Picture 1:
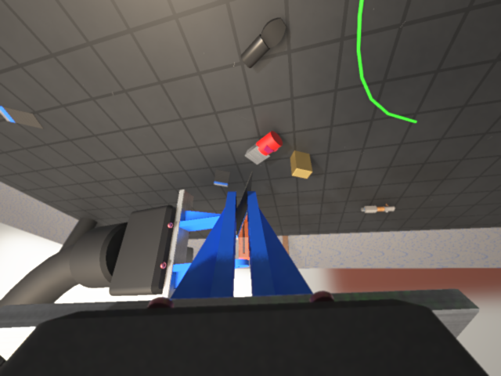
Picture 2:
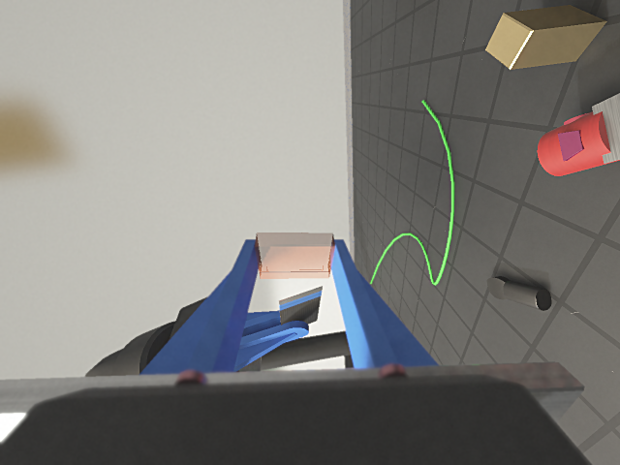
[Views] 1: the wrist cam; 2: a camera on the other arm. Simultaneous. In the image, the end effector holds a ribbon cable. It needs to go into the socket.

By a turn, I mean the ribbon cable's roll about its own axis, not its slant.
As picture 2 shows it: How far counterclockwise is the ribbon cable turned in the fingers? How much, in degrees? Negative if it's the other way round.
20

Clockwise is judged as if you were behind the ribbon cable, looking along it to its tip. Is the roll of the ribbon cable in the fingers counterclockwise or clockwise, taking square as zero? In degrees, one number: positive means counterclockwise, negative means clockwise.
-20

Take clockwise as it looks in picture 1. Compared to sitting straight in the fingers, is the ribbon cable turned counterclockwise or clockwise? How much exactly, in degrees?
Clockwise, 20 degrees
